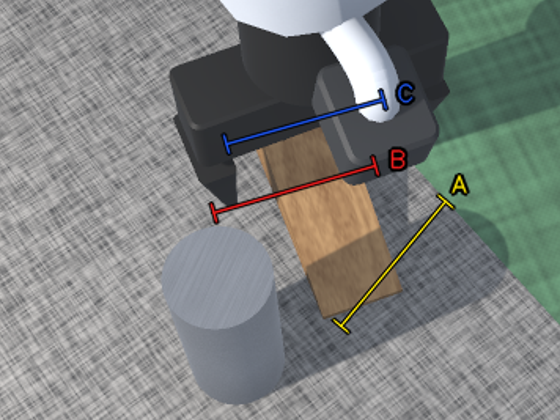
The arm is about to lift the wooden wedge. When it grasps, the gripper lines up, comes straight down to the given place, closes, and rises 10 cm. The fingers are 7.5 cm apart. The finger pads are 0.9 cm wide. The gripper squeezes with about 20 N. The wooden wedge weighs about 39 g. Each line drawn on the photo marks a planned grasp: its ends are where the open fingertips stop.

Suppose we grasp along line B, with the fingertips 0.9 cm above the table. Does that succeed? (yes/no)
yes
